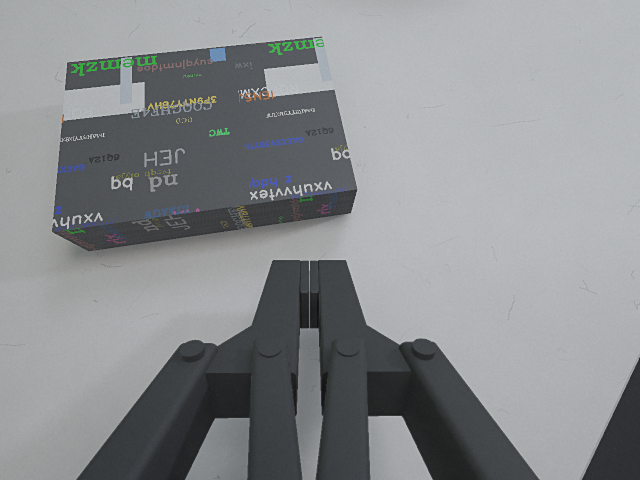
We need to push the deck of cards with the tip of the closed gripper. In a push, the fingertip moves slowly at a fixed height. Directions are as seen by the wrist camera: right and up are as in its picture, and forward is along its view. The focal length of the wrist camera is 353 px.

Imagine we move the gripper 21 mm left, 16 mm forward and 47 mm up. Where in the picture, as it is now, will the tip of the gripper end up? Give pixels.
(251, 140)

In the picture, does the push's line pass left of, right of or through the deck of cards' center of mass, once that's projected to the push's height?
Right of it

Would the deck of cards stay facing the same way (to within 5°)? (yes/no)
no

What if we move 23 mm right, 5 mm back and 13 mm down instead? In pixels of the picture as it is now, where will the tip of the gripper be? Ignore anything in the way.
(387, 323)

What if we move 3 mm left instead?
(301, 277)

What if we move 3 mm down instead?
(309, 287)

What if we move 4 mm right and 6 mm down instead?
(323, 297)
